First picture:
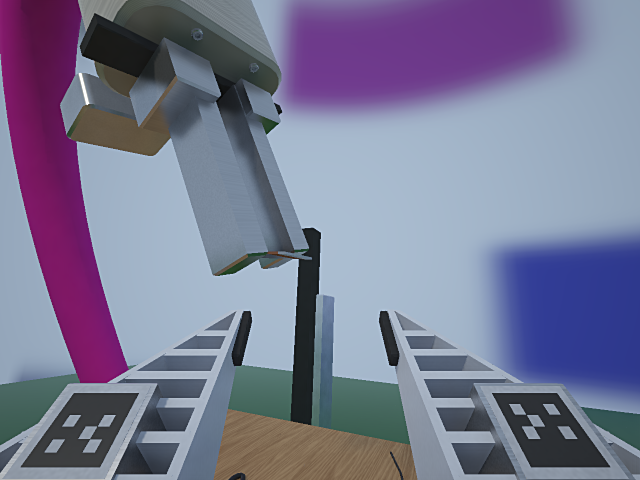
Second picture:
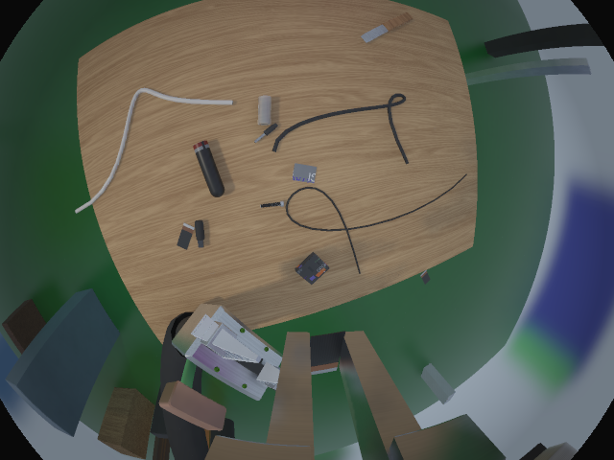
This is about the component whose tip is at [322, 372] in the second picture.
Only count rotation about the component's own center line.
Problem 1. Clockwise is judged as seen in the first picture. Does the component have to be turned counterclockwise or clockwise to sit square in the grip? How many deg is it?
counterclockwise, 11°

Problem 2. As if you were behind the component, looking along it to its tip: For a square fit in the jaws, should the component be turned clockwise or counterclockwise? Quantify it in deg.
clockwise, 11°

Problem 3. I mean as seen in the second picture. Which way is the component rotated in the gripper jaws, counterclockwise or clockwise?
counterclockwise

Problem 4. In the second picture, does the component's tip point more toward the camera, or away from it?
away
